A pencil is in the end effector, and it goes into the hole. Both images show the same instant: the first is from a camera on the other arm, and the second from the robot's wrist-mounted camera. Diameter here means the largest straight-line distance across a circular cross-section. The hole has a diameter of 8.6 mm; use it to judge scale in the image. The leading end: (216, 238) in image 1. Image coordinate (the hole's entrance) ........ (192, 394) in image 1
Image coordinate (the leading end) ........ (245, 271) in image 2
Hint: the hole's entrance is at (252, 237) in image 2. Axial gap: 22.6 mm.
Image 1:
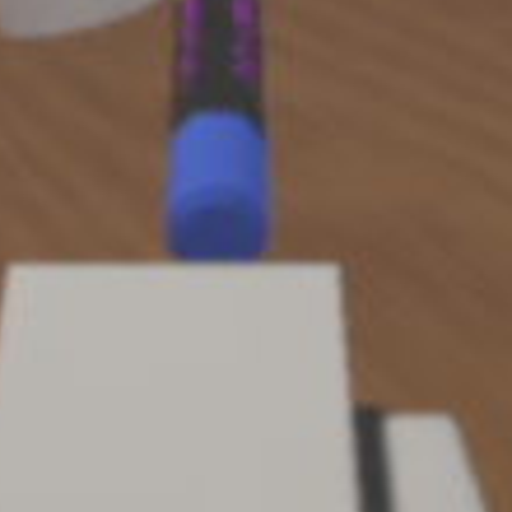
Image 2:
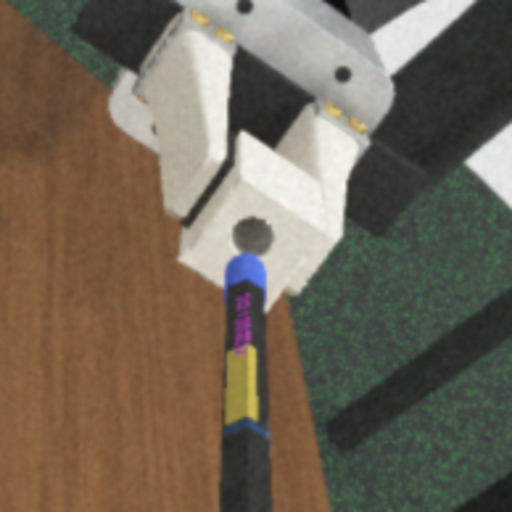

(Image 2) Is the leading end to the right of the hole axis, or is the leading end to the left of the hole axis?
left
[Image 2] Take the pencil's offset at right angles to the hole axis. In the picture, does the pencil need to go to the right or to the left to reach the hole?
It needs to go to the right.
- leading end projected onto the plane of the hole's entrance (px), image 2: (245, 234)
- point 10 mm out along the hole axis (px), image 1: (194, 319)
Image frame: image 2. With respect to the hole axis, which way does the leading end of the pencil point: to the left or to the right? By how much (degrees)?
0.0°
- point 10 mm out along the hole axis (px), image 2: (252, 253)
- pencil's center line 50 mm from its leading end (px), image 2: (245, 375)
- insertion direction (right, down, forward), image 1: [0.00, 0.32, -0.95]
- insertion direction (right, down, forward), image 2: [-0.01, -0.32, 0.95]
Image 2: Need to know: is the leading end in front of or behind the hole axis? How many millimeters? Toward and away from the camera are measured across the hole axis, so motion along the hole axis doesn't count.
in front, 0.6 mm
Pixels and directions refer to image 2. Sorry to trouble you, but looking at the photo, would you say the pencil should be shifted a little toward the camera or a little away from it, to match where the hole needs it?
away
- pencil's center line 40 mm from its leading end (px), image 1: (217, 28)
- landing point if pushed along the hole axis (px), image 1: (214, 397)
